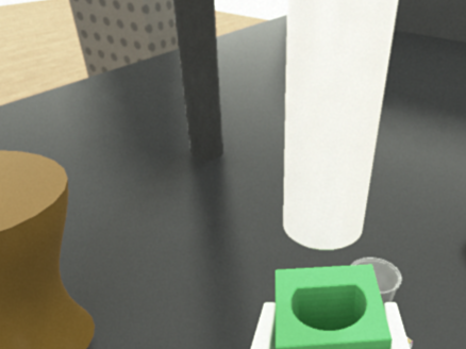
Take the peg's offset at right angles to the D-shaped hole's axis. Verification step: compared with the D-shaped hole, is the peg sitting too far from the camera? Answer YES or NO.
YES

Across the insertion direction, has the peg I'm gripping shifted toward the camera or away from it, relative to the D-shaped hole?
It has shifted away from the camera.

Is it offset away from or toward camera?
Away

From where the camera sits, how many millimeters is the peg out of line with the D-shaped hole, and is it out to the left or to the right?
2 mm, to the left

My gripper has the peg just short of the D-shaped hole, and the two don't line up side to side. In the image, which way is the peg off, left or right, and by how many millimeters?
Left, 2 mm

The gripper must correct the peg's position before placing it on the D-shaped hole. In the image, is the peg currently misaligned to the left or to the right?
To the left

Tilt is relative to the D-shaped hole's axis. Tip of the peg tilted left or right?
Left

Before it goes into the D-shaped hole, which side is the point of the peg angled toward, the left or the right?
It's angled toward the left.

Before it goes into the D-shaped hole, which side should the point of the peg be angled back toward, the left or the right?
It should be angled back toward the right.
